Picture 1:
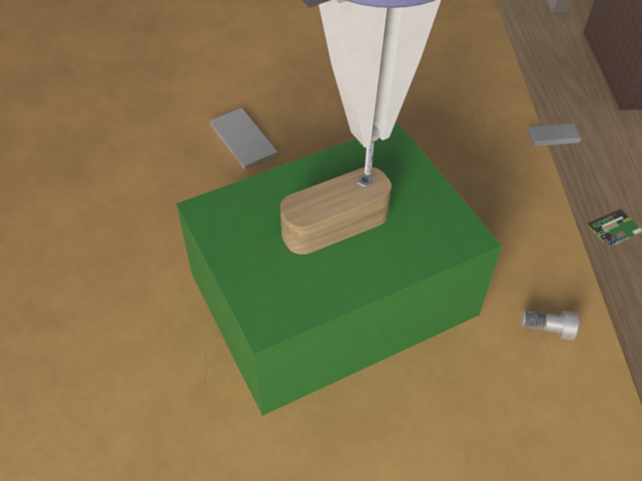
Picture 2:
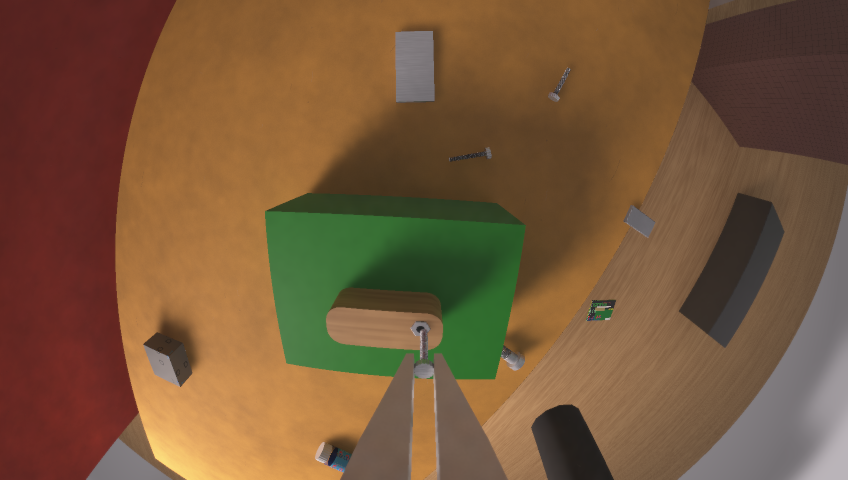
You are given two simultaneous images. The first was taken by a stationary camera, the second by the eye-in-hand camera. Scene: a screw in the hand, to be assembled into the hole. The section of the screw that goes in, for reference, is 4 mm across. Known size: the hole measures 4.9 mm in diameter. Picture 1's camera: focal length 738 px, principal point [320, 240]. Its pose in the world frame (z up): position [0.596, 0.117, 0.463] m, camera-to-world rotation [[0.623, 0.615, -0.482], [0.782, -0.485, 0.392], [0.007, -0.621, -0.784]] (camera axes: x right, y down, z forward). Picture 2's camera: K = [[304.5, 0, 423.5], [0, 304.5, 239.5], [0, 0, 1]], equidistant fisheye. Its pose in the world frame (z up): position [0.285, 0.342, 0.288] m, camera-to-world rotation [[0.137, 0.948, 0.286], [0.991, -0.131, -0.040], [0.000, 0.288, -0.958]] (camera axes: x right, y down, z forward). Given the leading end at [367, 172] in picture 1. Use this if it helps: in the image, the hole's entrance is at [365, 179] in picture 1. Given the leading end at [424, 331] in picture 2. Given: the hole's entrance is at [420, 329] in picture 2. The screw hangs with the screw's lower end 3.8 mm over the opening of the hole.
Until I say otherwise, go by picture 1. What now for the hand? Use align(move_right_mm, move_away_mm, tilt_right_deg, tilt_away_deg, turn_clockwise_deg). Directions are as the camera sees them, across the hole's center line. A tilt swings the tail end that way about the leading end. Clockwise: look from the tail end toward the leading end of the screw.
align(-0.9, -2.1, 0, 0, 0)
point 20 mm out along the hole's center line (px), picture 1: [367, 155]
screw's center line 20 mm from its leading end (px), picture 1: [369, 148]
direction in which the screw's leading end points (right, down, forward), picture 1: [-0.01, 0.62, 0.78]
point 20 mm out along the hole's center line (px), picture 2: [420, 350]
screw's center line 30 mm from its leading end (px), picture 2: [424, 366]
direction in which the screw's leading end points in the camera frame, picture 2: [0.00, -0.29, 0.96]
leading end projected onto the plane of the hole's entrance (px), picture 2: [424, 327]
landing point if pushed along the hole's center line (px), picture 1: [367, 177]
